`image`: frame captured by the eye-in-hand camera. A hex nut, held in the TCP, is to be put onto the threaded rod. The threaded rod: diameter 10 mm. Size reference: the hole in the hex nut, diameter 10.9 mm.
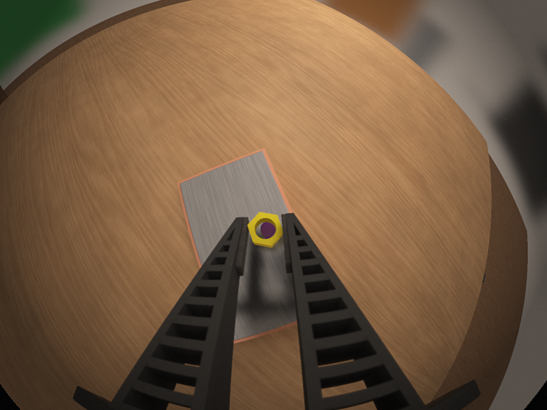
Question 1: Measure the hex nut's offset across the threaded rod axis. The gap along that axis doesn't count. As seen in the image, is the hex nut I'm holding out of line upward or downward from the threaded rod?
downward
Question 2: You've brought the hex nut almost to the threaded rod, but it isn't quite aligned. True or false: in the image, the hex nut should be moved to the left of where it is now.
False
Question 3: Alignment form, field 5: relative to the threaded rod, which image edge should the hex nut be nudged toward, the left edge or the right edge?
Right edge
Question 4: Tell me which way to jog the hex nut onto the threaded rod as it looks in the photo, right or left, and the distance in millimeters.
Right, 1.5 millimeters
